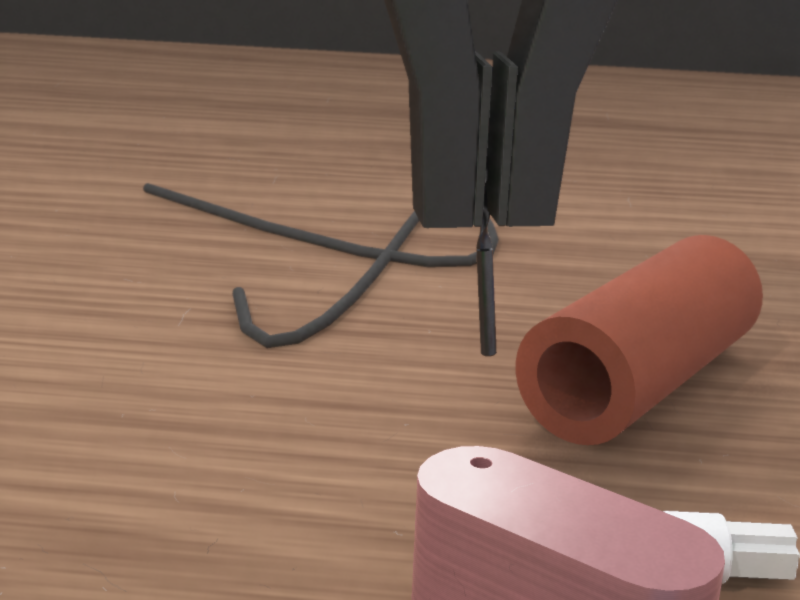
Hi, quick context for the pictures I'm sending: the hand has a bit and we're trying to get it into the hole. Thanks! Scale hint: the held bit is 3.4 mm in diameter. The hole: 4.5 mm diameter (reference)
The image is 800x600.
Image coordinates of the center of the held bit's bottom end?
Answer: (488, 354)
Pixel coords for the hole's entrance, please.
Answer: (481, 462)
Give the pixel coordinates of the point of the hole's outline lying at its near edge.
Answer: (480, 468)
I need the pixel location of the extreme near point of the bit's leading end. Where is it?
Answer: (488, 356)
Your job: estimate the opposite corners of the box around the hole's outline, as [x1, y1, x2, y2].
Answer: [470, 457, 491, 468]
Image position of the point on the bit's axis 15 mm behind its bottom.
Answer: (485, 284)
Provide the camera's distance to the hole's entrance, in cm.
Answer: 25.7 cm
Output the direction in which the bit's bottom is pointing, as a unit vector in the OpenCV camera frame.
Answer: [0.06, 0.96, 0.26]
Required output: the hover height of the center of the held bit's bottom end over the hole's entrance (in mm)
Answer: 22.1
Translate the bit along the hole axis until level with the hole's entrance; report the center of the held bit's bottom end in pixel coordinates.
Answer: (482, 447)
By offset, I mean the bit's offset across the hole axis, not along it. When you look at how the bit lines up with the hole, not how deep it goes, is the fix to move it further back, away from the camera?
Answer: No
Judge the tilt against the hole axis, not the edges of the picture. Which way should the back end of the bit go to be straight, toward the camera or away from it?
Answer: Toward the camera, by 7°.
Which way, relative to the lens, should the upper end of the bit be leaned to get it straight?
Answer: Toward the lens
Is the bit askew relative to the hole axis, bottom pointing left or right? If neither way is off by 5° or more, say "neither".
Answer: right
